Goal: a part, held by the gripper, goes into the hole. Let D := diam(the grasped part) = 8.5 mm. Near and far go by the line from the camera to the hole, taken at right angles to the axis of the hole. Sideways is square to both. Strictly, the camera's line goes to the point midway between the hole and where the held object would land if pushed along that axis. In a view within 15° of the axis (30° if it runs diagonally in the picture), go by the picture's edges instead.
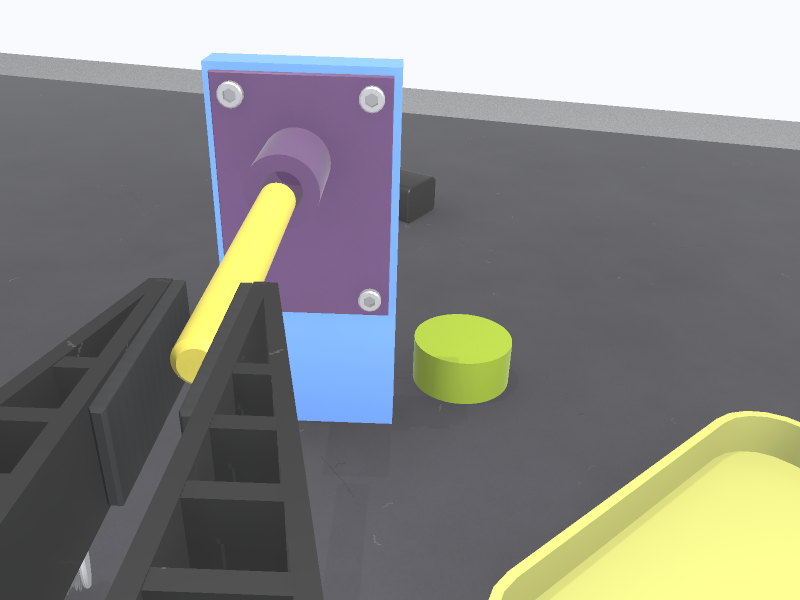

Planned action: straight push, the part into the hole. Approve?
Yes. It's lined up and straight, so slide it straight in.
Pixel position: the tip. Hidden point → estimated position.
(278, 198)
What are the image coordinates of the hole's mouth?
(281, 192)
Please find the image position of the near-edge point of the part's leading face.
(283, 187)
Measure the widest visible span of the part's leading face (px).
27 px
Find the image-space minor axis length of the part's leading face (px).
24 px
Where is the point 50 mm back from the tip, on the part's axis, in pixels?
(229, 298)
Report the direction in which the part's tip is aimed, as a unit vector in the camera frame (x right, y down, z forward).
[0.02, -0.47, 0.88]
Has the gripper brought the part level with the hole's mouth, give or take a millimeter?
No
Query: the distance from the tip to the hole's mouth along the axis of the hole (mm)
3 mm
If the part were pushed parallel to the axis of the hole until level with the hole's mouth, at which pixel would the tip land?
(280, 193)
